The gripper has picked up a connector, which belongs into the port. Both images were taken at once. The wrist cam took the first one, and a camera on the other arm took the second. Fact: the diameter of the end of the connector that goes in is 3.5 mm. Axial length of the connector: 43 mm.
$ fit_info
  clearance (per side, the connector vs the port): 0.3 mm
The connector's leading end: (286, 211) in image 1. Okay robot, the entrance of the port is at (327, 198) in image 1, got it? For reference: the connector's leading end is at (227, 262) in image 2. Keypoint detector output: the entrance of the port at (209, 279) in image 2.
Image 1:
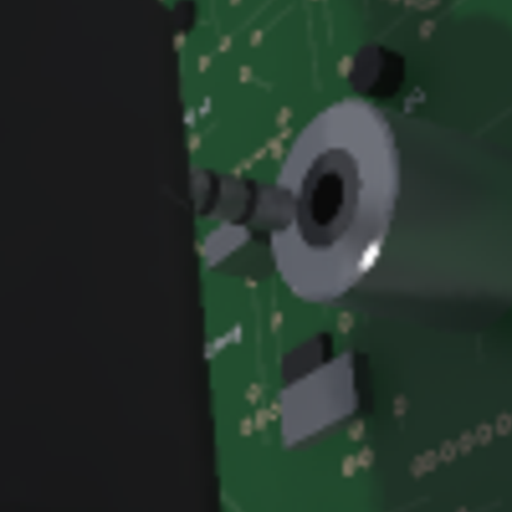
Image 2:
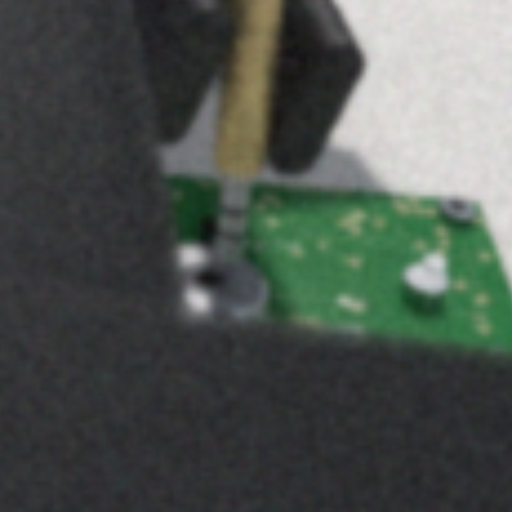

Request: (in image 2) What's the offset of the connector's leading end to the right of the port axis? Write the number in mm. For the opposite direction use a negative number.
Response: 1.9
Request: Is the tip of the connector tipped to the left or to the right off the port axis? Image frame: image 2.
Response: Right
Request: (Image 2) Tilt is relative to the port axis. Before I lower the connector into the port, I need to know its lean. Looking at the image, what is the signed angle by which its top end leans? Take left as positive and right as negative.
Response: 4°
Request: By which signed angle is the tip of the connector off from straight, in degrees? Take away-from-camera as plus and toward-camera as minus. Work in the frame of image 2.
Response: -4°
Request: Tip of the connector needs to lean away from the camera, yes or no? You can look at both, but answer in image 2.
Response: Yes
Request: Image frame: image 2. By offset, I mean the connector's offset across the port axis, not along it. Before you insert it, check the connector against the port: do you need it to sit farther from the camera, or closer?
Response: Closer
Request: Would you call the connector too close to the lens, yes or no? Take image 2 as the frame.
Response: No
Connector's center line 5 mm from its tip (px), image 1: (234, 200)
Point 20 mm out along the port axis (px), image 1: (94, 135)
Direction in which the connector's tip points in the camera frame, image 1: [0.85, 0.21, 0.48]
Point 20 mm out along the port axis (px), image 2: (235, 146)
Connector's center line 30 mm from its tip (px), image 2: (250, 47)
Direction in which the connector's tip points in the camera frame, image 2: [0.02, 0.88, 0.47]
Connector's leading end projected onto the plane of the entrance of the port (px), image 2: (224, 277)
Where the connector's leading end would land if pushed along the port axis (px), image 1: (312, 218)
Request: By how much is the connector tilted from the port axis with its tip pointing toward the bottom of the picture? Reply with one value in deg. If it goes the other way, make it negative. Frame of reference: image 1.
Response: -2
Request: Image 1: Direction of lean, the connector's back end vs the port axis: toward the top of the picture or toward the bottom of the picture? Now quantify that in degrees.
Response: Down, 2°
